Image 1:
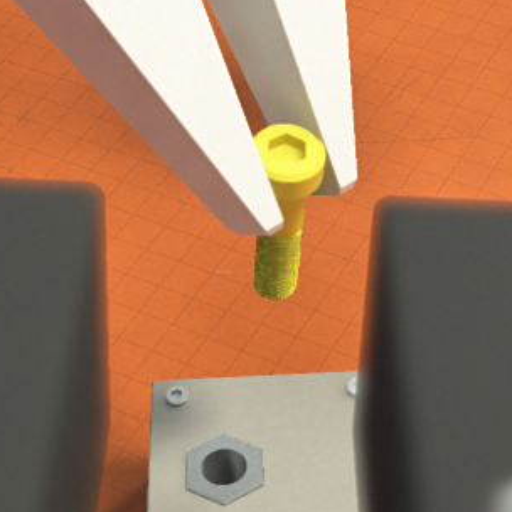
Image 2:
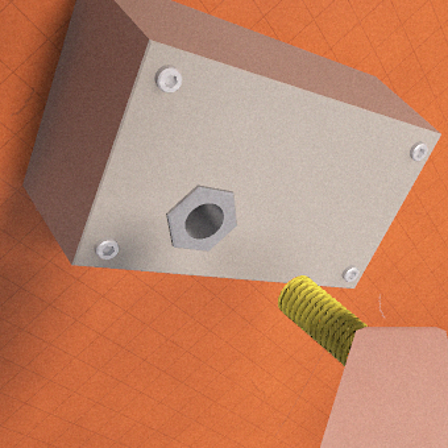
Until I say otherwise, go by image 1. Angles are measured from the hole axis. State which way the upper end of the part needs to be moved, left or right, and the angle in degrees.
Left, 5 degrees

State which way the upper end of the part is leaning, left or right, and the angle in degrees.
Right, 5 degrees

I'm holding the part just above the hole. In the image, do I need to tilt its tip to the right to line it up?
Yes

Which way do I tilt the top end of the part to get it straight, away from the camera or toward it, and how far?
Away from the camera, 8 degrees

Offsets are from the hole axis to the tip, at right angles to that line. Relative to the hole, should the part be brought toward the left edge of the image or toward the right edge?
It should be brought toward the left edge.

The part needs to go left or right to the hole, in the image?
Left

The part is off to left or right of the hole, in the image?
Right

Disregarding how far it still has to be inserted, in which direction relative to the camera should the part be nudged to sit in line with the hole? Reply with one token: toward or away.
toward
